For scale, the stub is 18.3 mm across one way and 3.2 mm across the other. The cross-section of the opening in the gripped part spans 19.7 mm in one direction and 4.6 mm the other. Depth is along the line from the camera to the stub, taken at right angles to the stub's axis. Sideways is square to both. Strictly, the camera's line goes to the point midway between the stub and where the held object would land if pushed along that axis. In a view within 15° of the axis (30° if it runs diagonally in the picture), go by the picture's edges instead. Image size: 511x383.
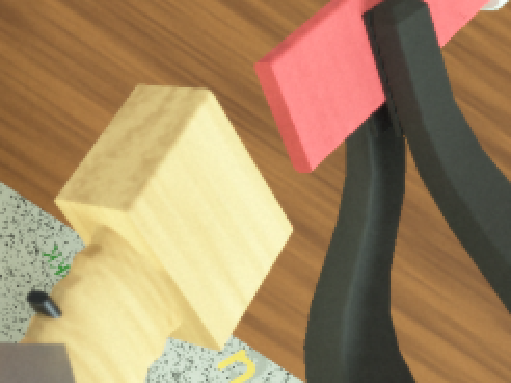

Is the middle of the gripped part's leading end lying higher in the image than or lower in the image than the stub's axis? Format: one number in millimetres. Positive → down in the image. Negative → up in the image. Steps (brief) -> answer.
Leading end at [216, 157], stub at [282, 118]
Gap along the axis ≈ 14.1 mm
Pushed straight on, it lands at [274, 106]
Its miss has a component of 14.3 px up in the image
Scale that way ≈ 7.09 px/mm
Offset = 14.3 / 7.09 = 2.0 mm
Answer: -2.0
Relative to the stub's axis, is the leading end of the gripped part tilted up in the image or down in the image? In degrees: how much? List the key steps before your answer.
Leading end at [216, 157]
30 mm back along its center line: [103, 330]
If it were straight, that would be at [73, 283]
The difference has a component of 56.0 px down in the image
At about 8.16 px/mm, that's 56.0 / 8.16 = 6.9 mm
Its tail end leans asin(6.9 / 30) = 13° that way, so its leading end points up in the image
Answer: 13° up
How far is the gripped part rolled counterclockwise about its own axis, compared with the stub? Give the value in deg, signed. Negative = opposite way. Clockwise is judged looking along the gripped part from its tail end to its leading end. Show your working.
Across its leading end, its midline runs from [172, 84] to [257, 224]
Matched to the stub, that would run from [163, 84] to [266, 225]
So it's rolled about 6° clockwise
Answer: -6
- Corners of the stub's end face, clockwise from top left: [252, 62], [269, 62], [313, 173], [295, 172]
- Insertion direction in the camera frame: [0.70, -0.48, 0.53]
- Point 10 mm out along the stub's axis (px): [242, 154]
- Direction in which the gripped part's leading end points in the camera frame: [0.57, -0.70, 0.43]
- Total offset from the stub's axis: 2.1 mm
